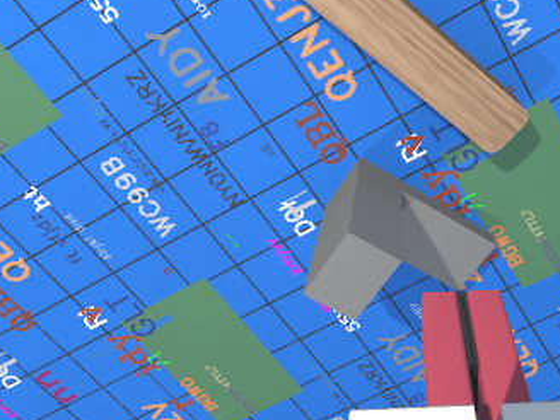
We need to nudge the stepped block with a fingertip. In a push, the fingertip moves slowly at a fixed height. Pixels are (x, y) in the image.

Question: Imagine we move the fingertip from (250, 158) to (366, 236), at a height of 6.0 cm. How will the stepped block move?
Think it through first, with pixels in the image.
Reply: In the image, it goes mostly right.
The center of mass is at (379, 232). Projected to the push's height, it's at (376, 280).
The push's line passes above the center of mass.
Pushing right, above the center of mass, turns it clockwise.
Answer: It slides, and turns clockwise by about 20° (seen from above).
